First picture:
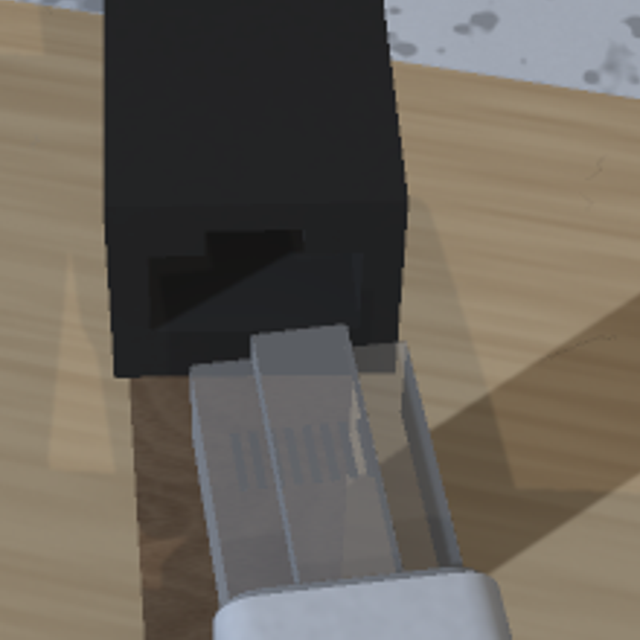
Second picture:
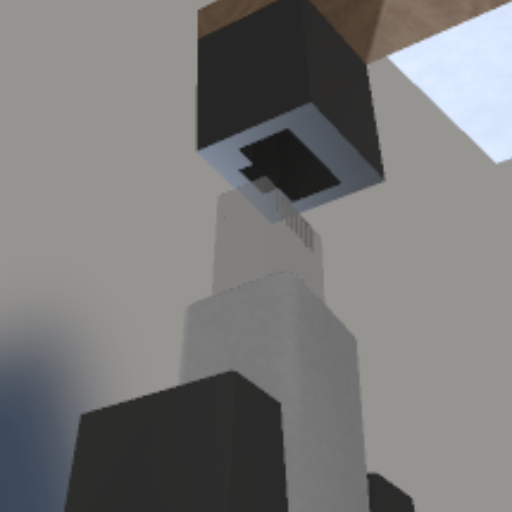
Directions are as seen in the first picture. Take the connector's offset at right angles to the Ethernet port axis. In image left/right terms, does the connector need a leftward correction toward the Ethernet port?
Yes

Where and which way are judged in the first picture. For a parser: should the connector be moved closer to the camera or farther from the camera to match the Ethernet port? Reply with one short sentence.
It should be moved farther from the camera.

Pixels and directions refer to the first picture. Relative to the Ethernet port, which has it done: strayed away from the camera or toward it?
toward

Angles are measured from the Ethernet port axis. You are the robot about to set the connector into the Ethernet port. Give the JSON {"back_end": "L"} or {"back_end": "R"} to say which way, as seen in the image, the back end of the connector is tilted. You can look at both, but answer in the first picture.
{"back_end": "R"}

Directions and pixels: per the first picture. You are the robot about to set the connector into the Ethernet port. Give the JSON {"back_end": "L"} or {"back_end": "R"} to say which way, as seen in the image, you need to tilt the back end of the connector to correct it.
{"back_end": "L"}
